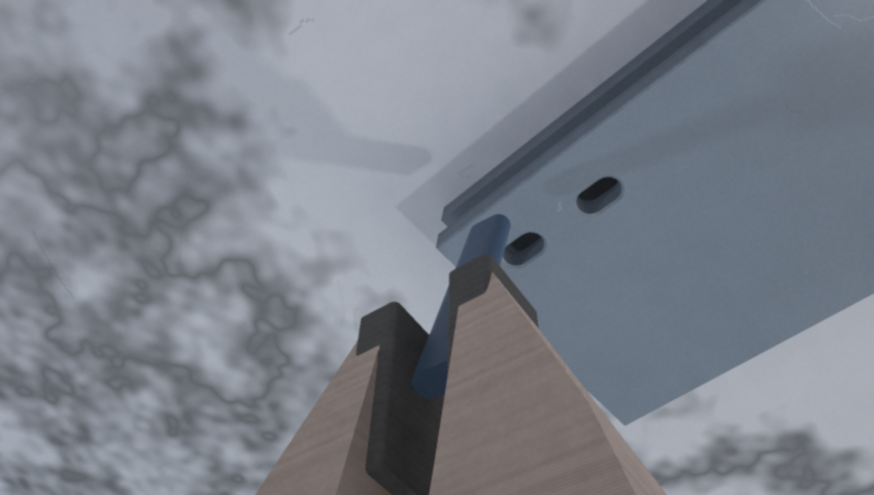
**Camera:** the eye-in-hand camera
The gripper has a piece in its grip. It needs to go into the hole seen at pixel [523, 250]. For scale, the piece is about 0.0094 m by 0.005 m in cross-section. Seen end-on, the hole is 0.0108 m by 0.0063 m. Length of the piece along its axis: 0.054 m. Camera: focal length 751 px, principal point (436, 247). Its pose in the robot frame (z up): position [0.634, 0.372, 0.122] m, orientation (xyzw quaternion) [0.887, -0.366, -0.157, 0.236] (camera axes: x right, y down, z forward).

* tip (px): (490, 229)
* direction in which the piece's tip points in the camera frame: [0.20, -0.44, 0.87]
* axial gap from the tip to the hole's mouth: 12 mm
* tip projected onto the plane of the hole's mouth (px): (492, 202)

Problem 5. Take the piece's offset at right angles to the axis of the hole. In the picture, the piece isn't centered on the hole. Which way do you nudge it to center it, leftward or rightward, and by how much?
Rightward, 8 mm

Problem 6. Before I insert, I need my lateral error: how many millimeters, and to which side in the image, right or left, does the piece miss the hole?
8 mm, left

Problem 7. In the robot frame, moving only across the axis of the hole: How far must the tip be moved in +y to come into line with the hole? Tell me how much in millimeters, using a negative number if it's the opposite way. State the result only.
-14

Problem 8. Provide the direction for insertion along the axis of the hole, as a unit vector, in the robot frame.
[0.00, 0.00, -1.00]

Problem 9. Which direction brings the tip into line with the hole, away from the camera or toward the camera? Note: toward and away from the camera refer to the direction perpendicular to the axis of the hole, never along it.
away

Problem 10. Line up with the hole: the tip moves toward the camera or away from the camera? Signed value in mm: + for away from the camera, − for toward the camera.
+12

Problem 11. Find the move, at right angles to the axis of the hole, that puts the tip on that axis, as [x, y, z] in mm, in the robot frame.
[-3.6, -13.8, 0.0]

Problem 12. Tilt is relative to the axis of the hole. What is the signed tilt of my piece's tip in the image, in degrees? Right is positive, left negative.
5.6°

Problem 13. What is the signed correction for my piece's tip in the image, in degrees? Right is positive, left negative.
-5.6°

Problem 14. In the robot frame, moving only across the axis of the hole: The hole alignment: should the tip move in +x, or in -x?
-x

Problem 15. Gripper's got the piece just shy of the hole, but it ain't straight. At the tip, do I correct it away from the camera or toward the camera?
Toward

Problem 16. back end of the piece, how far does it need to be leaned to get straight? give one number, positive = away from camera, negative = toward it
+5.6°

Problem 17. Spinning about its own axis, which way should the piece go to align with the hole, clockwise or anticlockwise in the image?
It should go anticlockwise.

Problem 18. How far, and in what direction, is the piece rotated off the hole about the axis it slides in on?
9.7 degrees clockwise
